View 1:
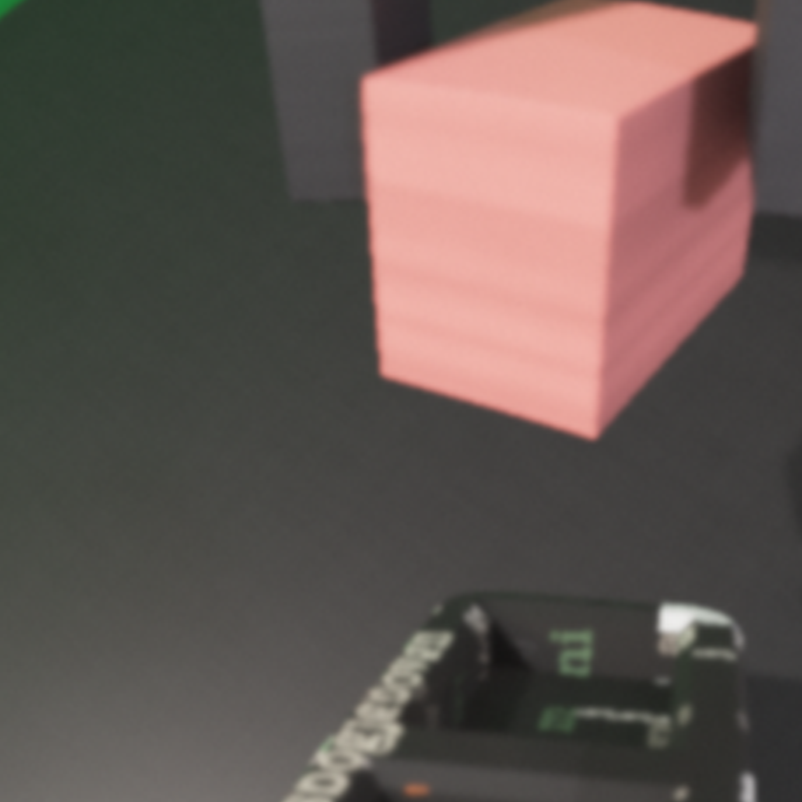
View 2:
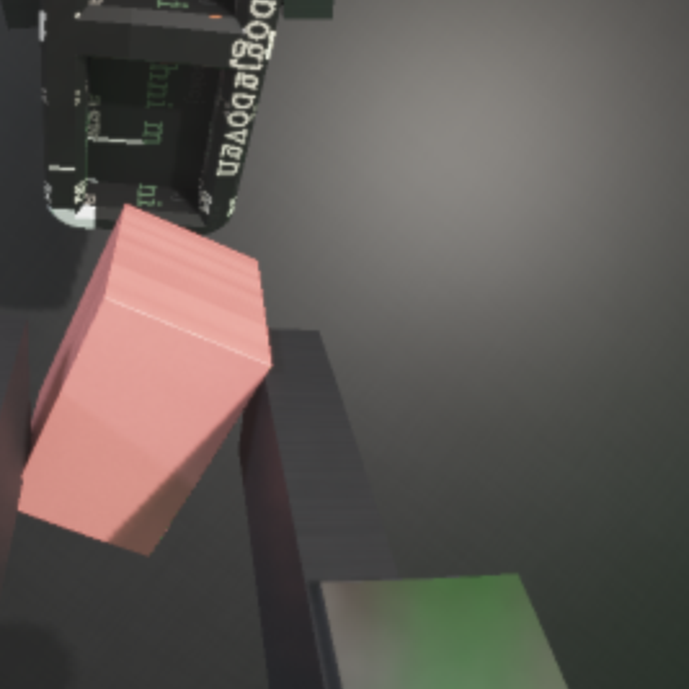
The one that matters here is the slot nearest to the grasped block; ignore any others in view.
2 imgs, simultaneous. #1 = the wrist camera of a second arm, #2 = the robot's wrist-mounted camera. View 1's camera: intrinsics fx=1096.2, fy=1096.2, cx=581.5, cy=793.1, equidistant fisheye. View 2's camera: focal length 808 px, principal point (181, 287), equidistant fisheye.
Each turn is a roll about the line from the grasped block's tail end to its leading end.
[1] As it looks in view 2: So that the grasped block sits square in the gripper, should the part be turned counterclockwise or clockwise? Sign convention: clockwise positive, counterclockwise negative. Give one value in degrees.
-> -21

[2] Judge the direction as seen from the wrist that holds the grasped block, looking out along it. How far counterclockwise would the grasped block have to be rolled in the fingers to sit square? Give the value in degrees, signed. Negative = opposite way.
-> 21

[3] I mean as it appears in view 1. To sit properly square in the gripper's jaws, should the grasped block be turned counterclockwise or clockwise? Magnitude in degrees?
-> 21° counterclockwise

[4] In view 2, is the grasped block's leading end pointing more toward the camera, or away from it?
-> away

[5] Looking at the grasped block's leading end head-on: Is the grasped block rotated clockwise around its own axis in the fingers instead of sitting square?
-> no

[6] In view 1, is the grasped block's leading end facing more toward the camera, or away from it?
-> away
